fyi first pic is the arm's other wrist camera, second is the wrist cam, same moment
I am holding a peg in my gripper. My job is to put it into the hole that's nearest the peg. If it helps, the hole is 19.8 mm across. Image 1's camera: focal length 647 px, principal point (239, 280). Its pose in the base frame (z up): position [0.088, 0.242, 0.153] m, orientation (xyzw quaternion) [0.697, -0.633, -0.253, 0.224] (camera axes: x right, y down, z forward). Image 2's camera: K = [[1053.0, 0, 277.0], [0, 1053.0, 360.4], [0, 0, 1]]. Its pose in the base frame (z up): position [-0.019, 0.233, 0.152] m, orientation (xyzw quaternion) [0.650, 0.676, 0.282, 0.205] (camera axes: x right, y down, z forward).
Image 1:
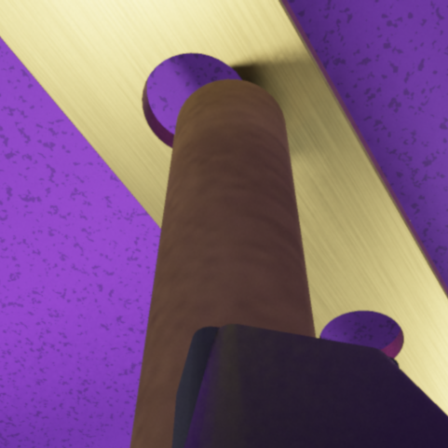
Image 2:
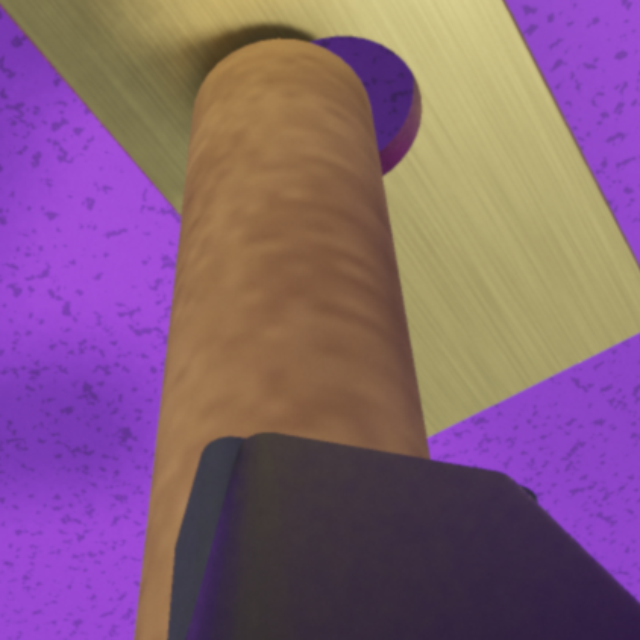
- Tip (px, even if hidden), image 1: (230, 127)
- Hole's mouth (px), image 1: (195, 106)
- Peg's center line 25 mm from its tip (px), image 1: (230, 204)
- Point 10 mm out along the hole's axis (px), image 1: (188, 131)
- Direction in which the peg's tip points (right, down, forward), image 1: [-0.01, -0.64, 0.77]
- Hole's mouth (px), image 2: (336, 118)
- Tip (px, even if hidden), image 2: (281, 116)
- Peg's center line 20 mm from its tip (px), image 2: (284, 213)
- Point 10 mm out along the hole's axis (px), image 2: (349, 162)
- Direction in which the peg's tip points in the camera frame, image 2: [-0.01, -0.64, 0.77]
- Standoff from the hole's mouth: 3.3 mm
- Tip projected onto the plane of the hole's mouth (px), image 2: (279, 103)
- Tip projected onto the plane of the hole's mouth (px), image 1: (232, 119)
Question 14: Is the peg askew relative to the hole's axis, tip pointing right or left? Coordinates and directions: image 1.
Left
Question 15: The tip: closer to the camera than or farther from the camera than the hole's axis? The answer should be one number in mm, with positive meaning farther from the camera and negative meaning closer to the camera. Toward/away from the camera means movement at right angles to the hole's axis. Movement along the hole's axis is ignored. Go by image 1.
0.6
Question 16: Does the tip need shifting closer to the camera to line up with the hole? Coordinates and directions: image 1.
Yes
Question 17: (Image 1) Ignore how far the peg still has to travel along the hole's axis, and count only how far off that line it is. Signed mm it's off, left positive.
-7.0 mm
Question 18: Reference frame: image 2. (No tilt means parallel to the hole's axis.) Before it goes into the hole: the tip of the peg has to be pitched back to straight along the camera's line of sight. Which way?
Toward the lens
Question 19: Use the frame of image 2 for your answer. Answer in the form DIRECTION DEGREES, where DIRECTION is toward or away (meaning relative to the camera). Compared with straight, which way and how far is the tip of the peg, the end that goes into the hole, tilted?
away 2
